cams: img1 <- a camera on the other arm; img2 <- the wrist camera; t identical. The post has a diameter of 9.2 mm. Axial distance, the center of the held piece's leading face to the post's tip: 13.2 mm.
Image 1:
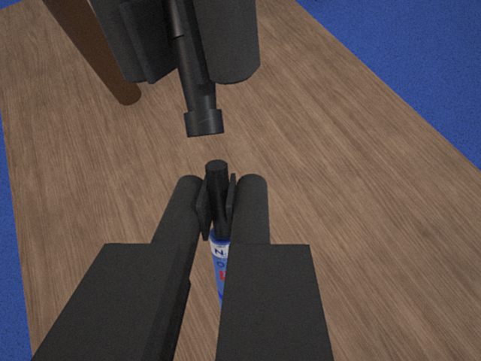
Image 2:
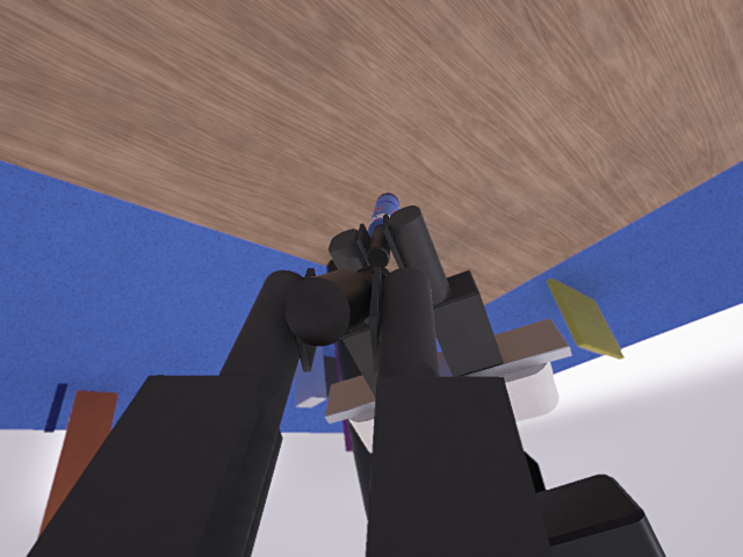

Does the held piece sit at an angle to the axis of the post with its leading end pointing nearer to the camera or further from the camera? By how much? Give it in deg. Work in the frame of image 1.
Nearer, 19°
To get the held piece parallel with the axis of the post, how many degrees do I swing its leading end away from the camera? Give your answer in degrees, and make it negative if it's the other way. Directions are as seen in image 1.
19
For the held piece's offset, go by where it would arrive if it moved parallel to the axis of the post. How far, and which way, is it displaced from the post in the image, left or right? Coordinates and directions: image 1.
2.4 mm left
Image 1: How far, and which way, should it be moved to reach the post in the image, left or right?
2.4 mm right
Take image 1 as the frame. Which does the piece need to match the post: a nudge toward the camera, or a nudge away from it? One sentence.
It needs a nudge away from the camera.
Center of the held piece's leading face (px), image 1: (206, 135)
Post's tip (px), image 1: (216, 163)
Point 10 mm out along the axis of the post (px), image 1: (213, 139)
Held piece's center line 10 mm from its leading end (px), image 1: (201, 106)
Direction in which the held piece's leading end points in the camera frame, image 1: [0.12, 0.98, 0.19]
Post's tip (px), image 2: (377, 258)
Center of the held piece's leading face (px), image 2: (375, 283)
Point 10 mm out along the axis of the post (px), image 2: (375, 268)
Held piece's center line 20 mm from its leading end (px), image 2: (357, 292)
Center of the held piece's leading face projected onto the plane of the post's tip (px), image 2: (378, 270)
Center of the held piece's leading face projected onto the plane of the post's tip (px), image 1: (210, 168)
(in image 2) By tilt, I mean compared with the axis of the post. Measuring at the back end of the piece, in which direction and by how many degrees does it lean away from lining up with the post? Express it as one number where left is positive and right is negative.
+14°
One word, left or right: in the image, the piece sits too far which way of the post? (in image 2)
right
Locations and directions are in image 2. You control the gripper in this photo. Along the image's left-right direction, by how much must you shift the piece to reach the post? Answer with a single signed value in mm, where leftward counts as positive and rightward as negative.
+1.0 mm
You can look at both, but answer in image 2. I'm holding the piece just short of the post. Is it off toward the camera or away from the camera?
It's off away from the camera.
